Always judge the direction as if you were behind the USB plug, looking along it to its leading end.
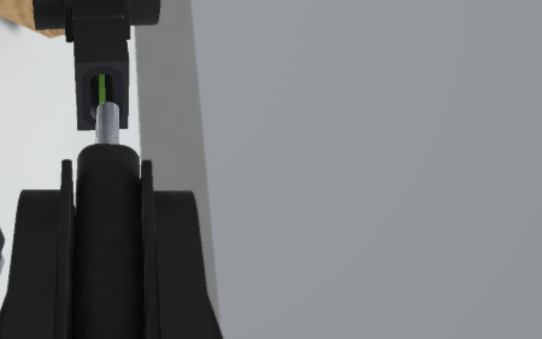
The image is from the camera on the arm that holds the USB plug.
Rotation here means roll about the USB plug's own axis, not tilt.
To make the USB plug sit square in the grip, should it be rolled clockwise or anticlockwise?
Anticlockwise
